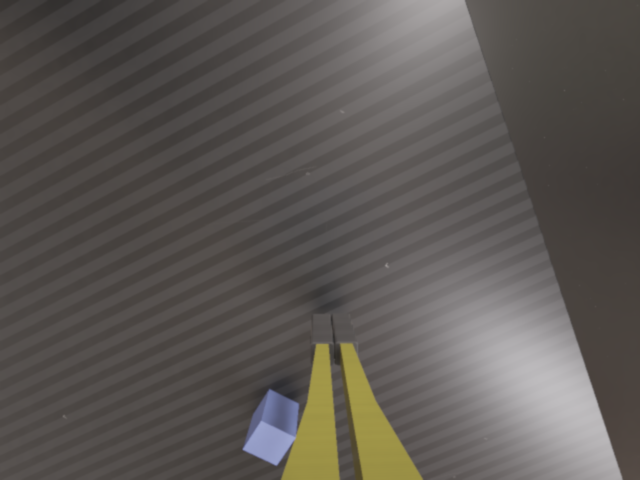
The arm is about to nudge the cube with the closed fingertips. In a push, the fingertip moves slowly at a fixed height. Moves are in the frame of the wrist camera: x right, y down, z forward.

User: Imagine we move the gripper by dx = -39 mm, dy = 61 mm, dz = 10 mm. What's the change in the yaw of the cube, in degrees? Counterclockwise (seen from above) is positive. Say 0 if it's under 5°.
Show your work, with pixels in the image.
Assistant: The push goes from (330, 323) to (261, 423).
In the image, it goes mostly down.
The center of mass is at (272, 425).
The push's line passes left of the center of mass.
Pushing down, left of the center of mass, turns it counterclockwise.
Answer: 32
